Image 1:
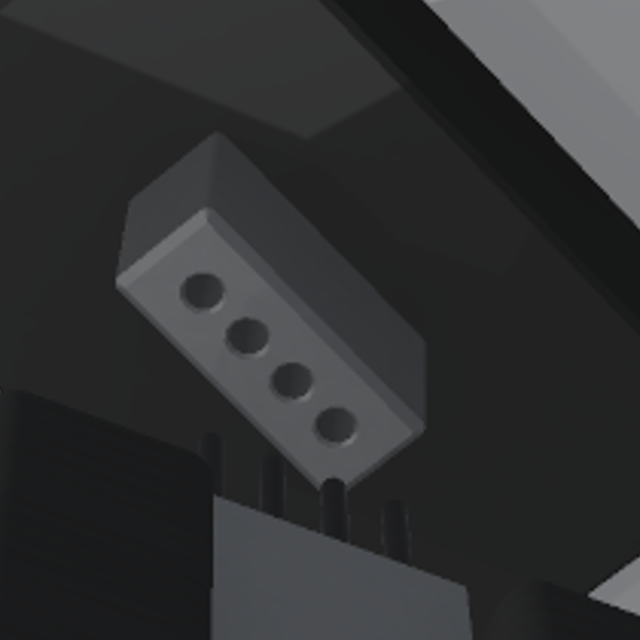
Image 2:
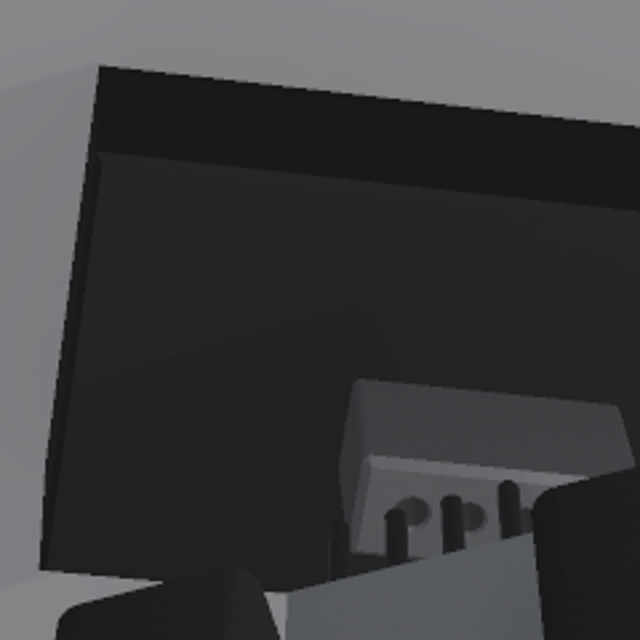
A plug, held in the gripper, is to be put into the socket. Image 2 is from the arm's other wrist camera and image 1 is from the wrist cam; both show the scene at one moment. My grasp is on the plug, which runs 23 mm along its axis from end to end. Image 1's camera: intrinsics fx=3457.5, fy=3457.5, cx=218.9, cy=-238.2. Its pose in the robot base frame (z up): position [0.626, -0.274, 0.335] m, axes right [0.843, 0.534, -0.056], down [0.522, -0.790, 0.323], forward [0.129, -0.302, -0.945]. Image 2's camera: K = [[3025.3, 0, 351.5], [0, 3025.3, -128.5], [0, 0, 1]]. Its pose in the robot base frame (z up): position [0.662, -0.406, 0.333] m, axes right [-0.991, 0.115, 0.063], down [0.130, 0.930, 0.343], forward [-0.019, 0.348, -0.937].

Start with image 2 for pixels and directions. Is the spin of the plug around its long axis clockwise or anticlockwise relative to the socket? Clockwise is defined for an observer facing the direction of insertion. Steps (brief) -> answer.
Across its tip, its midline runs from [330, 533] to [517, 487]
Matched to the socket, that would run from [327, 498] to [519, 523]
So it's rolled about 25° anticlockwise
Answer: Anticlockwise
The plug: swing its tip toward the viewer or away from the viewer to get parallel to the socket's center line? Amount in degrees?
0°
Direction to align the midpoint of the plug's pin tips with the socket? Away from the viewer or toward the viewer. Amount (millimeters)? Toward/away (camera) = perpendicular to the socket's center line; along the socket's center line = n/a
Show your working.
Image 2: tip at [423, 510], socket at [495, 522]
Image 1: tip at [302, 477], socket at [270, 360]
Let g be the gap along the axis, d the offset away from image 2's camera, and s the offset to the right in image 2
s ≈ -3.0 mm
In image 2 it looks -1.1 mm out along the axis: 0.54 g + 0.84 d + 0.02 s = -1.1
In image 1 it looks 4.3 mm out along the axis: 0.48 g - 0.79 d - 0.38 s = 4.3
Solving: g = 2.2 mm, d = -2.7 mm
Answer: Away, 2.7 mm
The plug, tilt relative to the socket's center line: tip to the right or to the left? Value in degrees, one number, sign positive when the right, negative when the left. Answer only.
+4
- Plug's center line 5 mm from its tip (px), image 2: [426, 576]
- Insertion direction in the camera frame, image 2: [-0.06, -0.34, 0.94]
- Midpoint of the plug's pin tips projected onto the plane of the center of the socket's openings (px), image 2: [419, 484]
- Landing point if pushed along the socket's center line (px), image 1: [304, 448]
